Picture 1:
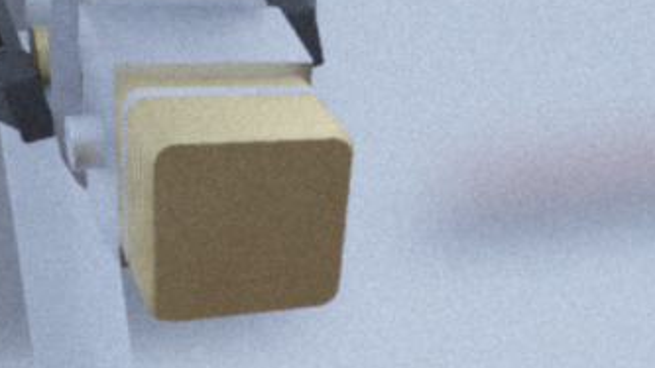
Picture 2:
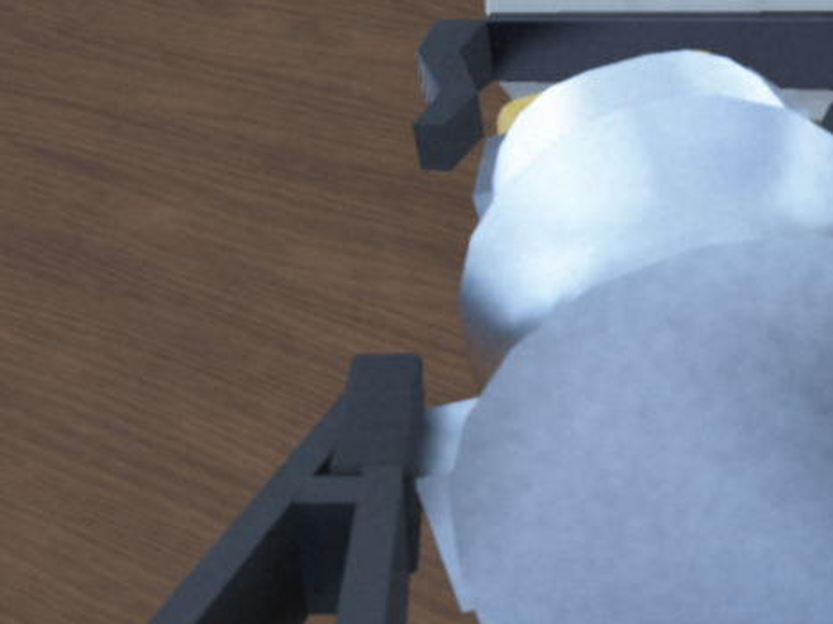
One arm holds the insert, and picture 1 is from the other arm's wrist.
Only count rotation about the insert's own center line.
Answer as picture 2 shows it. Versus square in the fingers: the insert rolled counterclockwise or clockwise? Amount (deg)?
14° counterclockwise
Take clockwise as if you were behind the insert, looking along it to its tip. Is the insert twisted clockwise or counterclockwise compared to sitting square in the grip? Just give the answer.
Counterclockwise
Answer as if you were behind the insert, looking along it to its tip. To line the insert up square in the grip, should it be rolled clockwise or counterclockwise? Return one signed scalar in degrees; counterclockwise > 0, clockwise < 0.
-14
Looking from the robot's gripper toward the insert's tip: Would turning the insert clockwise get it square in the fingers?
Yes
